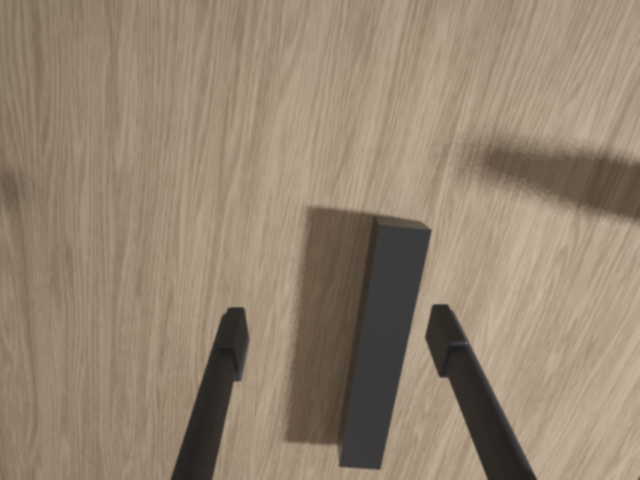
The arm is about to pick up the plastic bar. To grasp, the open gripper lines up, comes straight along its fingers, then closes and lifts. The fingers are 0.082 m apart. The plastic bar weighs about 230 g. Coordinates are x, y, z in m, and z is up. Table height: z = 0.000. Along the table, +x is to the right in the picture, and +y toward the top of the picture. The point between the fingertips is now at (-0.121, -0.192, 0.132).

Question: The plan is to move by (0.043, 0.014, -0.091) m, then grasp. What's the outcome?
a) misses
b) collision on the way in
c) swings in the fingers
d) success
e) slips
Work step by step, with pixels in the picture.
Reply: Open fingertips: (331, 237) and (448, 236)
Their height above the table: 0.041 m
Way in: clear.
Between the pads: nothing. They close 0.012 m short of it.
Answer: a
